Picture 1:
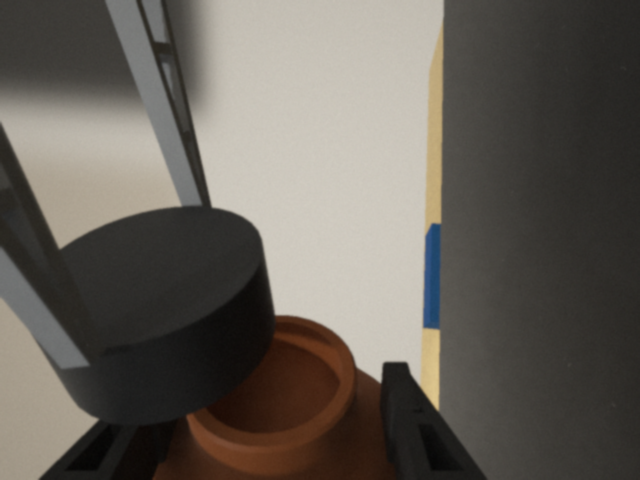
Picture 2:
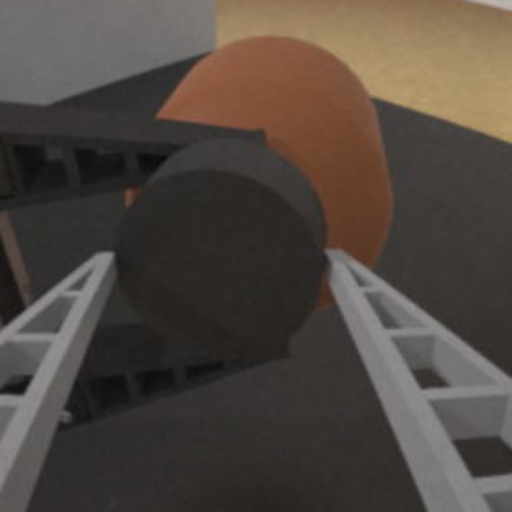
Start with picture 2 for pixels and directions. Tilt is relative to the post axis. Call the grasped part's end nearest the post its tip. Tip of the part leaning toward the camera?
No
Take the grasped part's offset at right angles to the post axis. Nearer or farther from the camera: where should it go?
farther
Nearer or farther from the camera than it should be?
nearer
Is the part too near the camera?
Yes
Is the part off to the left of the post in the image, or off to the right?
It's off to the left.
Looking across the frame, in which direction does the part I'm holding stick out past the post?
To the left.
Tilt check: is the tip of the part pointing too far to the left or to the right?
right
